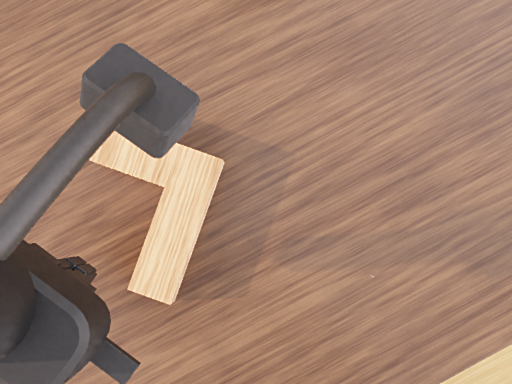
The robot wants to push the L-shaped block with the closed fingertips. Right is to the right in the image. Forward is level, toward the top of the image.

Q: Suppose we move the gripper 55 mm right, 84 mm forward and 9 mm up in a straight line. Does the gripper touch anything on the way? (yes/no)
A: no
